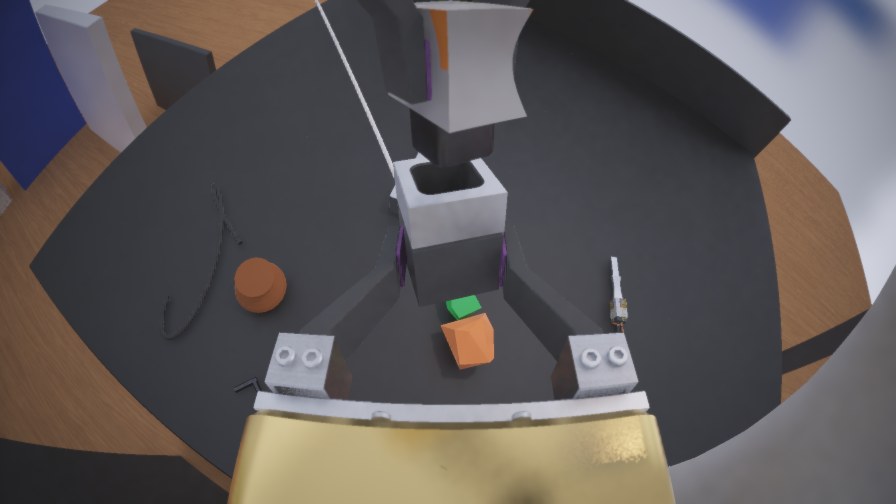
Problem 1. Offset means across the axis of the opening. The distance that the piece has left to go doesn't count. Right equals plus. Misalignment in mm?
2 mm
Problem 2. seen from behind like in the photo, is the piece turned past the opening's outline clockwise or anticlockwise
anticlockwise
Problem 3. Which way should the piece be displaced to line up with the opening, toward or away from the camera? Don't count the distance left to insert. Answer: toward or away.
away
